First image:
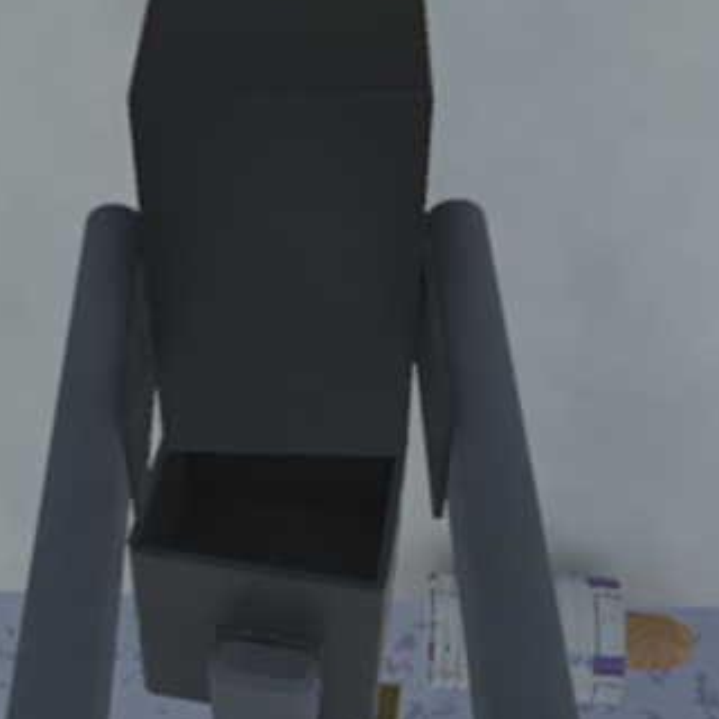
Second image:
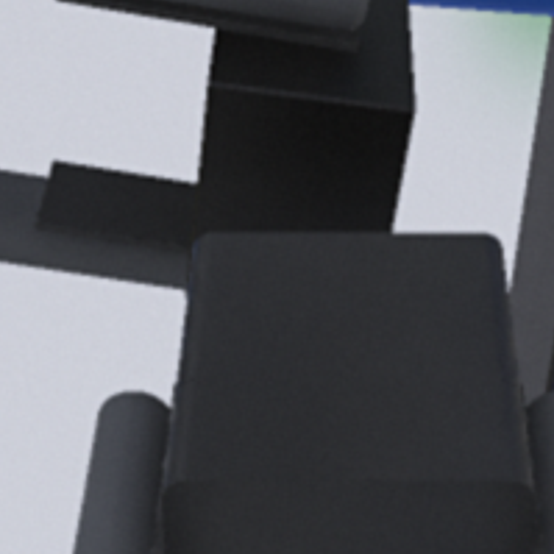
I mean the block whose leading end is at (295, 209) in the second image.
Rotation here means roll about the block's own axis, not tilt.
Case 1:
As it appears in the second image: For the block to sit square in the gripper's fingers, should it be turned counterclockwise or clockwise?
clockwise
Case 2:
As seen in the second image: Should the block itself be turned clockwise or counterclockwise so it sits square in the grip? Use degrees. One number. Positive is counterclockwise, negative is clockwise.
-2
